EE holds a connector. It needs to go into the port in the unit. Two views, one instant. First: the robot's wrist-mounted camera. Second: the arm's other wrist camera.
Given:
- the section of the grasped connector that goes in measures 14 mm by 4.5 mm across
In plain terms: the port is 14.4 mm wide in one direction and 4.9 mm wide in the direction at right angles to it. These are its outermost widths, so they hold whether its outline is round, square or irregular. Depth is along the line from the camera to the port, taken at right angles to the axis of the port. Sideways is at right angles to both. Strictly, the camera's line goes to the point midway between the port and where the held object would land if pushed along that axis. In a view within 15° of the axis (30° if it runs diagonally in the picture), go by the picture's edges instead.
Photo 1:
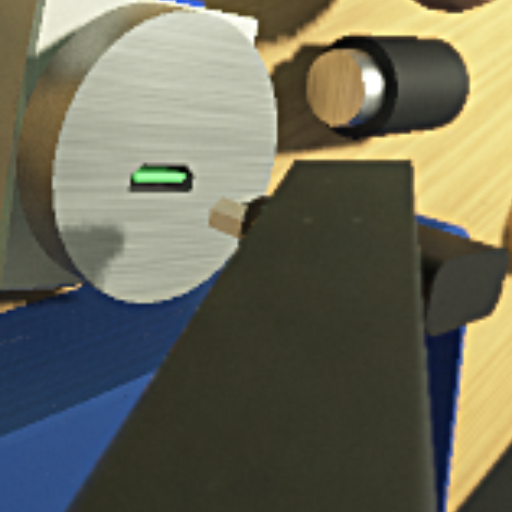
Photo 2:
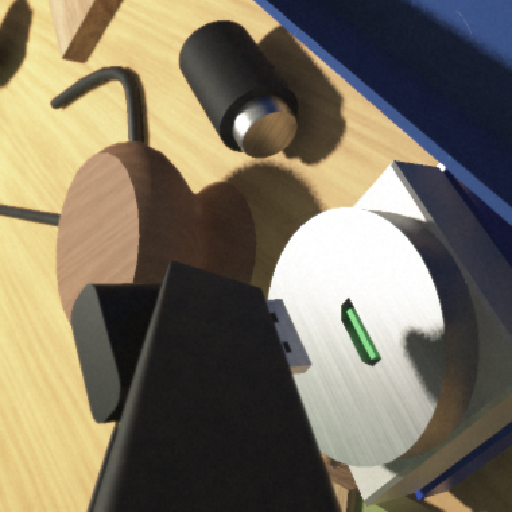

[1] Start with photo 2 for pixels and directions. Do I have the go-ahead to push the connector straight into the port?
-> Yes. It's lined up and straight, so slide it straight in.
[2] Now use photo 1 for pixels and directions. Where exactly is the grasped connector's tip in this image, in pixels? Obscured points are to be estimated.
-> (240, 209)
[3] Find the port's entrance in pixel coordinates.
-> (163, 178)
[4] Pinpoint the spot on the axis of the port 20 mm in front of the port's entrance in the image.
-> (249, 212)
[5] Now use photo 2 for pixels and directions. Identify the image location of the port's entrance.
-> (358, 333)
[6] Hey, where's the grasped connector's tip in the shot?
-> (291, 337)
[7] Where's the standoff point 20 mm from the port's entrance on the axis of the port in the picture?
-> (283, 338)
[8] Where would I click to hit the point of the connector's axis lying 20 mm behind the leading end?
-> (204, 343)
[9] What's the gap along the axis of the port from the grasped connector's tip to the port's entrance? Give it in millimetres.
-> 18.1 mm
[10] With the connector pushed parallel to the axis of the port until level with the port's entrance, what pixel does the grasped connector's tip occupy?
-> (358, 333)
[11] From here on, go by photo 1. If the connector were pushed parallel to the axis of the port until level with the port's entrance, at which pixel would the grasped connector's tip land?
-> (162, 179)
